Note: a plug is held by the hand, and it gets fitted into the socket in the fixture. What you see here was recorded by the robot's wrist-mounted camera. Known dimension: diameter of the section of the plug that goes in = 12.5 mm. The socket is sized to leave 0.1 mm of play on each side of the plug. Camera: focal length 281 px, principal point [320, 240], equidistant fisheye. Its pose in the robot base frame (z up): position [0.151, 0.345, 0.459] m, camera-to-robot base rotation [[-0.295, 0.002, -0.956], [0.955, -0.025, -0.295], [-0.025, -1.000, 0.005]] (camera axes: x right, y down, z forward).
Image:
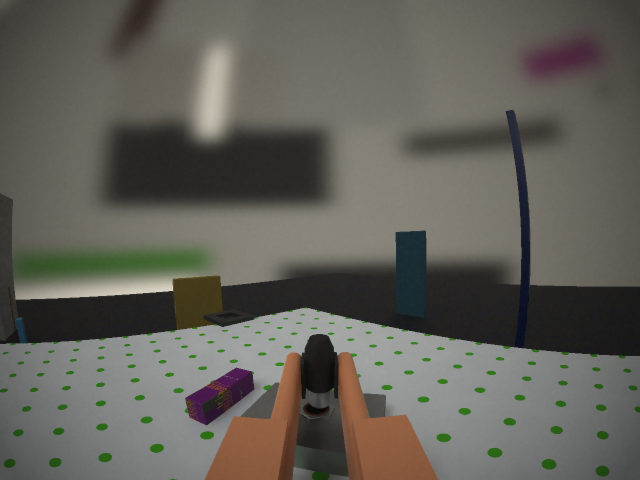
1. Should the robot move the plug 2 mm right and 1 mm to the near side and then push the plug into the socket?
Not yet. That move goes the wrong way. Shift the plug 2 mm left and 1 mm to the near side. Then push it straight in.
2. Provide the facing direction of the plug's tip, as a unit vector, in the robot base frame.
[-0.01, -0.02, -1.00]
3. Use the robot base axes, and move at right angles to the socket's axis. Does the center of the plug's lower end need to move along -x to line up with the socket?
No
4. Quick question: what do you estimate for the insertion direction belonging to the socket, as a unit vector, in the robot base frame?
[0.00, 0.00, -1.00]
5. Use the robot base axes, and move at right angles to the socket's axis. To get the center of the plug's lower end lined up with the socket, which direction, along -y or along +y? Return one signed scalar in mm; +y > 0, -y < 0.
-2
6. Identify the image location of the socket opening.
[316, 408]
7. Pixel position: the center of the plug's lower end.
[319, 404]
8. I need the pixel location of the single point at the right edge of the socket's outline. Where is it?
[326, 407]
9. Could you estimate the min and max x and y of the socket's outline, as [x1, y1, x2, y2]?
[305, 402, 326, 413]
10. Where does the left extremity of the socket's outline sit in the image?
[305, 408]
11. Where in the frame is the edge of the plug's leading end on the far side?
[319, 400]
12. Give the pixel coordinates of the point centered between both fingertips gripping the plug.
[319, 369]
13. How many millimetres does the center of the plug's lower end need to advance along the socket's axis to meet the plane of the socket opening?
2 mm
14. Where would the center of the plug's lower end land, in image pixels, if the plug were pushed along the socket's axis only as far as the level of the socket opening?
[320, 407]
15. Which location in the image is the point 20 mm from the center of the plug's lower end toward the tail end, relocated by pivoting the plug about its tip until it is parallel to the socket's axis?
[319, 376]
